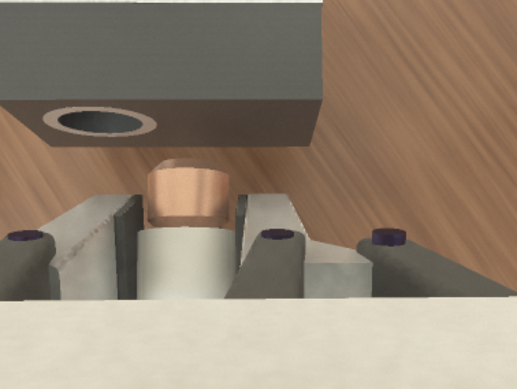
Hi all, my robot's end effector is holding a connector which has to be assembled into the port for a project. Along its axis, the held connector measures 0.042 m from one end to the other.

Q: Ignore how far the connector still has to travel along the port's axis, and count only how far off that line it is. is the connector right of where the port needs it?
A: yes
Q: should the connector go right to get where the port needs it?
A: no
